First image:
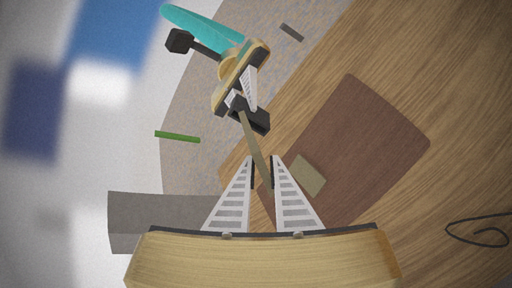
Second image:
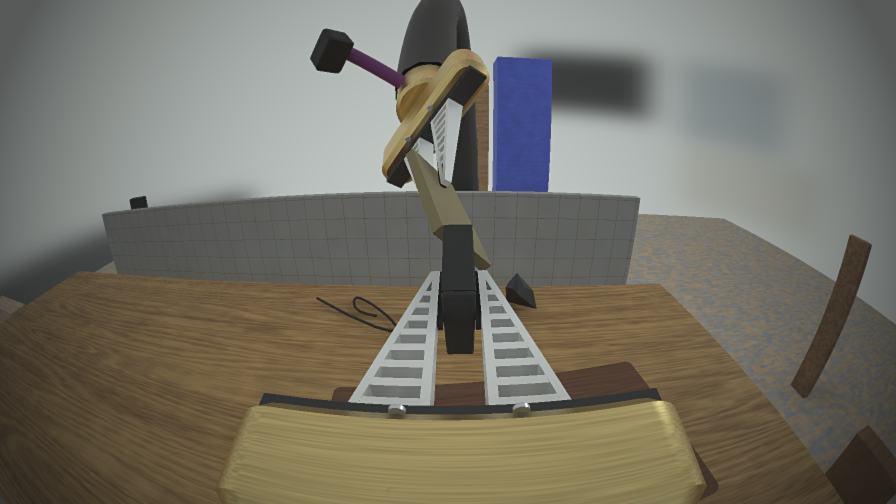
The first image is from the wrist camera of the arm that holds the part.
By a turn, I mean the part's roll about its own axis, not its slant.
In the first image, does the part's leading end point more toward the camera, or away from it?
Away

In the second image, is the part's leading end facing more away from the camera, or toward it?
Toward

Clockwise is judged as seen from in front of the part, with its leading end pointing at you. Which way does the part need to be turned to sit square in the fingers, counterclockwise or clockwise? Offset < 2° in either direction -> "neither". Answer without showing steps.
Counterclockwise
